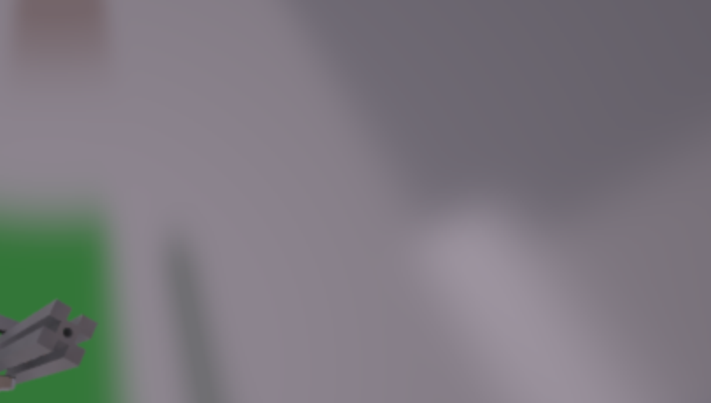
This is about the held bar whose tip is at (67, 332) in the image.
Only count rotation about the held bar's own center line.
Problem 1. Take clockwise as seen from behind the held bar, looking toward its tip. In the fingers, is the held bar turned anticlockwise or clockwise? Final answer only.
anticlockwise
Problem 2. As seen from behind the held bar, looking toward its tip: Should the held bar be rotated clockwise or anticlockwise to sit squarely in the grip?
clockwise
